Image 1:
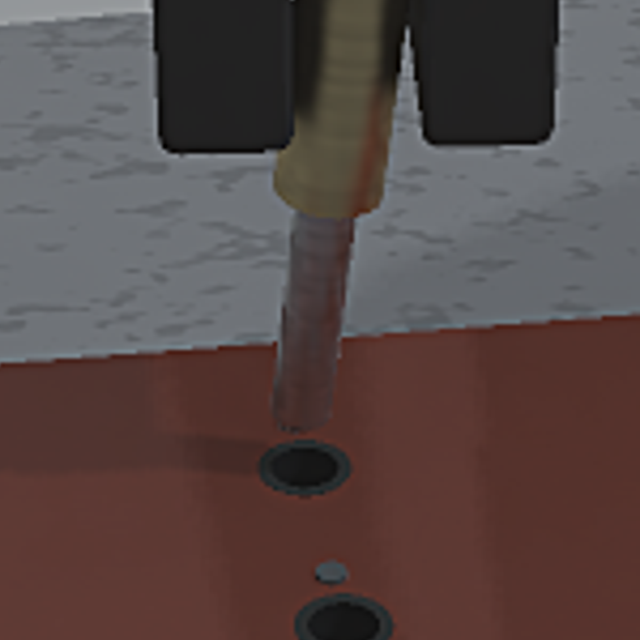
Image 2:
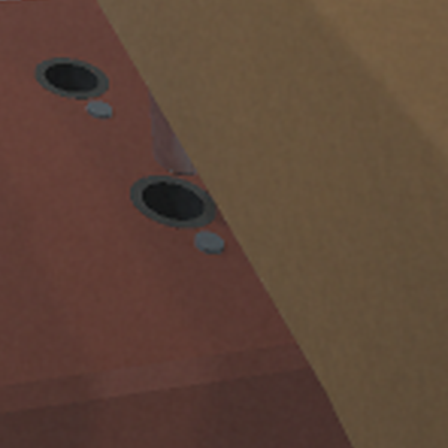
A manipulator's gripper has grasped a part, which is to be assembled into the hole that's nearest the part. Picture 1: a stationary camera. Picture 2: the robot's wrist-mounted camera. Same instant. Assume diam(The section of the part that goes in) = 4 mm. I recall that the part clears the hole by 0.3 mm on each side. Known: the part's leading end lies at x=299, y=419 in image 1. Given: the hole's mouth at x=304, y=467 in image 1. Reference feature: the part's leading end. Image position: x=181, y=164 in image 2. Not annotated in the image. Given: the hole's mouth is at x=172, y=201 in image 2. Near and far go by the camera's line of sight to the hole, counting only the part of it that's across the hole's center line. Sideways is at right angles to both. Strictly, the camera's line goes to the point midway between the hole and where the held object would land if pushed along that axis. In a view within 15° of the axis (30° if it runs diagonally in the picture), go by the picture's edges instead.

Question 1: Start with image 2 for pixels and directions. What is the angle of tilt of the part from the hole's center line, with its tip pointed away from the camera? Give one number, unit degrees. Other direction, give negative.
3

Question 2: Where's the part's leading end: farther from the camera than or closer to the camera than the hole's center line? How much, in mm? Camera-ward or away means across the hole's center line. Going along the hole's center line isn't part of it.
closer, 0.5 mm

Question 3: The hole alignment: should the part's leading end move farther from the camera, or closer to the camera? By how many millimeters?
farther, 0.5 mm

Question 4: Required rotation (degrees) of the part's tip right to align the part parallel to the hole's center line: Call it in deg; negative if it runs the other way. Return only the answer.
-5
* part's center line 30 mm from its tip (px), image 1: x=349, y=21
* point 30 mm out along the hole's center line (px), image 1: x=304, y=76
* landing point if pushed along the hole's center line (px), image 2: x=180, y=207
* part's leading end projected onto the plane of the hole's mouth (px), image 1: x=299, y=462

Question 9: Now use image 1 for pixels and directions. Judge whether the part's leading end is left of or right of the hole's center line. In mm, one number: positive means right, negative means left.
-0.3
